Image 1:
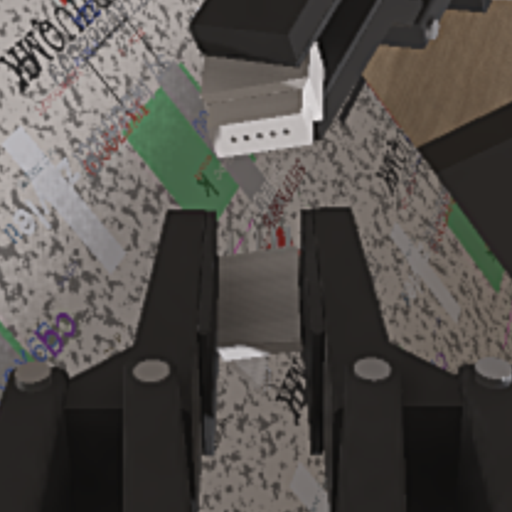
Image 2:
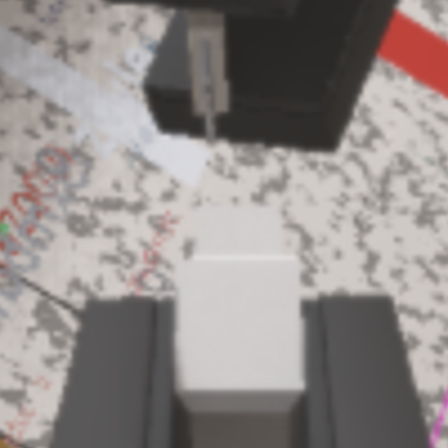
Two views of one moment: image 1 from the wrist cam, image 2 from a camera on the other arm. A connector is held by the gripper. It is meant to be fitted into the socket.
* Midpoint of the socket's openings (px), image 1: (259, 136)
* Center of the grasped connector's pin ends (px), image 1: (259, 231)
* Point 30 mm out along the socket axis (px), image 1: (249, 262)
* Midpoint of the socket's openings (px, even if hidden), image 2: (238, 268)
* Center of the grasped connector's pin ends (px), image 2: (208, 113)
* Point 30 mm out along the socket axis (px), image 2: (235, 54)
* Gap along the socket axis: 20.9 mm
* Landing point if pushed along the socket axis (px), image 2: (208, 265)
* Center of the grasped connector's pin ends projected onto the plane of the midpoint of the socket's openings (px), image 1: (265, 146)
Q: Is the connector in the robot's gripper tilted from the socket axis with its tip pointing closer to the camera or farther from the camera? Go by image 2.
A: Farther
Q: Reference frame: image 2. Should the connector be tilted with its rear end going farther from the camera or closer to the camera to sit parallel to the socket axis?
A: Farther
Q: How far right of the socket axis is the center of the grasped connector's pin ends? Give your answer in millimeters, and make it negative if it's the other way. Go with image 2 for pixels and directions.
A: -2.9
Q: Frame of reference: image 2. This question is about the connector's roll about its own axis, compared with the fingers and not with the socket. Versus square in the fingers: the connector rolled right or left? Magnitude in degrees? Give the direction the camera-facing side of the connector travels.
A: Right, 12°
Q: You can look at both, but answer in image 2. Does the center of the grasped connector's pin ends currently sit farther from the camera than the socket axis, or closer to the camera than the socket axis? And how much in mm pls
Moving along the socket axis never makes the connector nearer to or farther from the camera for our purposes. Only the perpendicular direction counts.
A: Closer, 0.4 mm
